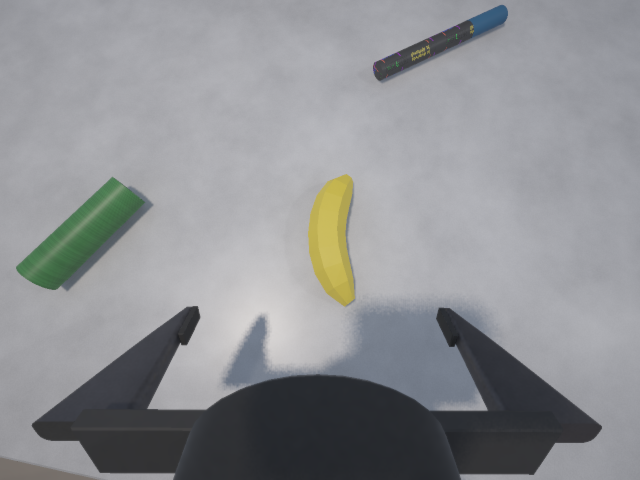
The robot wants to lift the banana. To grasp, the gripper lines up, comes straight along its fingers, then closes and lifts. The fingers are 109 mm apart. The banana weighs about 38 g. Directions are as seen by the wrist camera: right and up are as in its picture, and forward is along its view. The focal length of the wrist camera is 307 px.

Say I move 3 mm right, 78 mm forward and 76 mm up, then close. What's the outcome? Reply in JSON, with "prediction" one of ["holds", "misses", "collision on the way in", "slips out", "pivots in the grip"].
{"prediction": "misses"}

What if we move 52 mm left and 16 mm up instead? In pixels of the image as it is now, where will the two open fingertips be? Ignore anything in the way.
[85, 276] and [323, 277]

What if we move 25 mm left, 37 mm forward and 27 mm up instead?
[181, 250] and [369, 251]

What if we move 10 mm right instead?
[222, 311] and [459, 312]

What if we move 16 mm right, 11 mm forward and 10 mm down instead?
[240, 326] and [460, 328]

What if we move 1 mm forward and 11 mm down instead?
[200, 335] and [435, 336]

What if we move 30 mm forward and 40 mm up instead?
[220, 226] and [416, 227]
